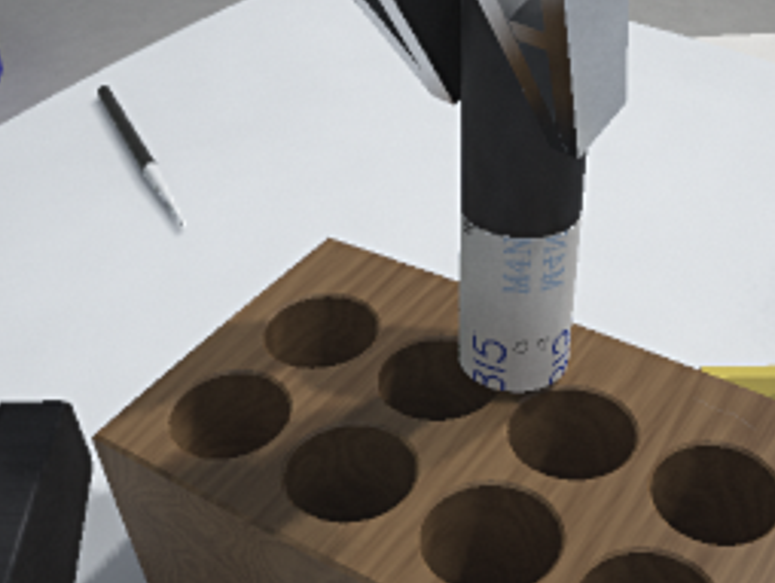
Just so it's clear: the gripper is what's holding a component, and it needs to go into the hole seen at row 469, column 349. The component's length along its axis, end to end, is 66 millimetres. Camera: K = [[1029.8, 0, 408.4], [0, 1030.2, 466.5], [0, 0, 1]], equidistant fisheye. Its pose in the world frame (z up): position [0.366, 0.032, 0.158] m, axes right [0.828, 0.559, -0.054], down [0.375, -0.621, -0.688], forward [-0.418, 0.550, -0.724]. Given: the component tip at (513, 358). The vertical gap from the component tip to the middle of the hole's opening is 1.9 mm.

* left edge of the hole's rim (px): (283, 472)
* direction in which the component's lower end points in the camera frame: [0.02, 0.71, 0.70]
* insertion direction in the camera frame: [0.05, 0.69, 0.72]
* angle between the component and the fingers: 29°
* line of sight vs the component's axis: 51°
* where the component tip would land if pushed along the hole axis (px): (513, 366)
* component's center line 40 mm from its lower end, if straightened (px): (516, 147)

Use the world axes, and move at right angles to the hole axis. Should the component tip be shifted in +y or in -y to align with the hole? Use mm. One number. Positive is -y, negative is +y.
+33.6

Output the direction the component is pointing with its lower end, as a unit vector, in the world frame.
[-0.01, -0.04, -1.00]

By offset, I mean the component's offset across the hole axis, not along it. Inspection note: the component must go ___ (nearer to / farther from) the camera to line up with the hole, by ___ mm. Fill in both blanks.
Nearer to, 22.1 mm

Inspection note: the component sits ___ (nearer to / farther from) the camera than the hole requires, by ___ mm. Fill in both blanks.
Farther from, 22.1 mm

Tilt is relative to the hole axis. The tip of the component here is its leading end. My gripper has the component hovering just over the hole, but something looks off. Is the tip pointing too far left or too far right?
Too far left.

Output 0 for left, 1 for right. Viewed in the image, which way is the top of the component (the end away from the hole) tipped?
1

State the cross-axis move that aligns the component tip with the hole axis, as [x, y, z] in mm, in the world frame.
[-9.6, -33.6, 0.0]

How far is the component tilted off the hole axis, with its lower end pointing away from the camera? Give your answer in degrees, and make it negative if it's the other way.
-2
